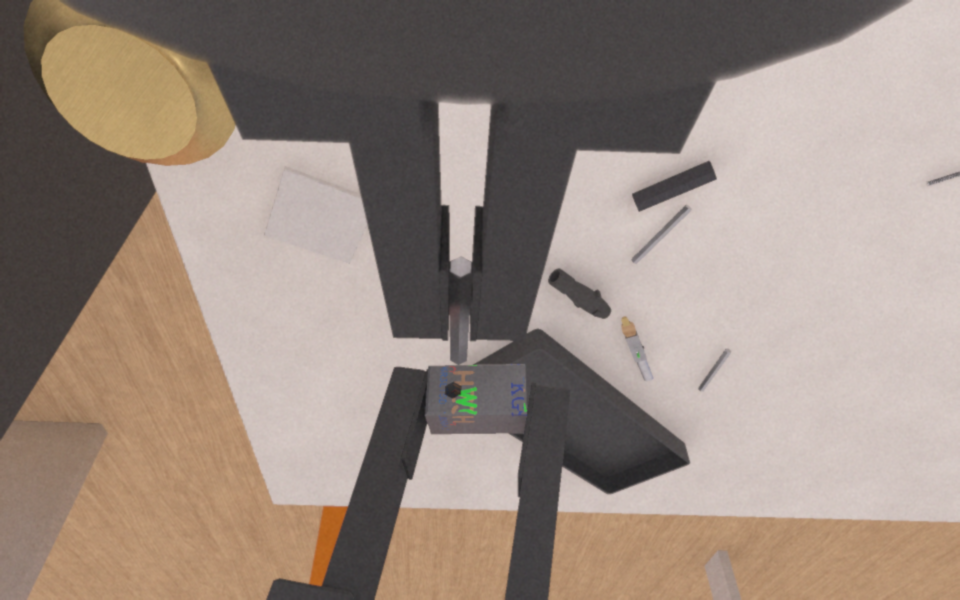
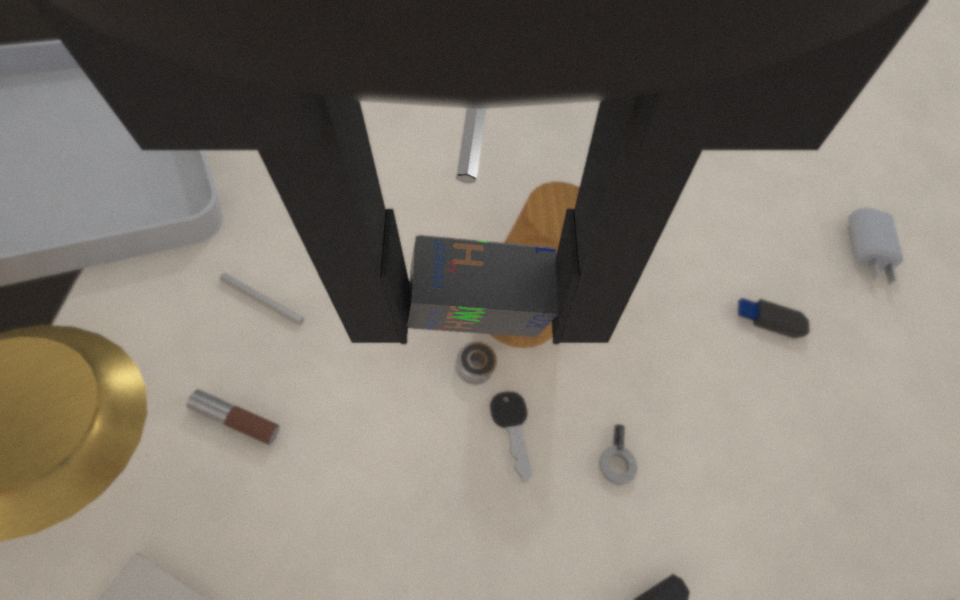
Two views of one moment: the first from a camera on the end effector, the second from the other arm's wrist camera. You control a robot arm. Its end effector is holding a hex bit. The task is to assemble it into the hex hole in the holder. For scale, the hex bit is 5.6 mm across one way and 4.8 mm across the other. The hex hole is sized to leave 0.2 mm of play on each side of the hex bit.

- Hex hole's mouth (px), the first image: x=452, y=389
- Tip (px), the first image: x=458, y=356
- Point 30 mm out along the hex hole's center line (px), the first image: x=443, y=341
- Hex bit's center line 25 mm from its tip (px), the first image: x=459, y=320
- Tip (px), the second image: x=465, y=179
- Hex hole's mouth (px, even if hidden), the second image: x=449, y=252
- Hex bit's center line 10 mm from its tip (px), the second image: x=471, y=142
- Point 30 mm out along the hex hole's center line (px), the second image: x=454, y=141
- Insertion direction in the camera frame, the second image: [-0.02, 0.94, -0.35]
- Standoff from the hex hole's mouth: 19.9 mm
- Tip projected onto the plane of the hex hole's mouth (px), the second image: x=463, y=254
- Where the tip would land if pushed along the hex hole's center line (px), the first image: x=463, y=387

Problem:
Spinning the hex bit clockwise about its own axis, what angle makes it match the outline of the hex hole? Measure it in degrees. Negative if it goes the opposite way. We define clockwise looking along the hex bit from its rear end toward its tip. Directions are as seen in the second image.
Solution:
0

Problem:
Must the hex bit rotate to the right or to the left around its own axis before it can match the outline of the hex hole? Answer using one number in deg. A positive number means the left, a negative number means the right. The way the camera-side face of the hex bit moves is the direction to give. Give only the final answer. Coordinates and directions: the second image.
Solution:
0

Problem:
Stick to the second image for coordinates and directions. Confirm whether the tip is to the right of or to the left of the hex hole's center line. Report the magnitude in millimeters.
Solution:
3.2 mm right

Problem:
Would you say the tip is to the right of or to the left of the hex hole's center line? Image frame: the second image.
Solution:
Right

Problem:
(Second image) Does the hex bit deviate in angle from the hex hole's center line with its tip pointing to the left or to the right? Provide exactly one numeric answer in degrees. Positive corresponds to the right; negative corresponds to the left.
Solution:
-6

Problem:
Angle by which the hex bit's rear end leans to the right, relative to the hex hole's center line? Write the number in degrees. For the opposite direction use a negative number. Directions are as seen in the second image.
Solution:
6

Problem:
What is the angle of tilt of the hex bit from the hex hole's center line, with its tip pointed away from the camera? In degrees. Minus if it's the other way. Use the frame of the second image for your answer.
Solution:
7

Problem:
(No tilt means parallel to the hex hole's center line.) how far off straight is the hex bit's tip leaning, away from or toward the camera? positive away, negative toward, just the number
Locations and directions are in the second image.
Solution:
+7°

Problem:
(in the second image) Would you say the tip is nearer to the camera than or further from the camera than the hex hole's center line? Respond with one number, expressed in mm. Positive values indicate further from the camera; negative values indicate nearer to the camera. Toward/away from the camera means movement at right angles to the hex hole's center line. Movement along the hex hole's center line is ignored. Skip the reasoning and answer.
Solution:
1.1
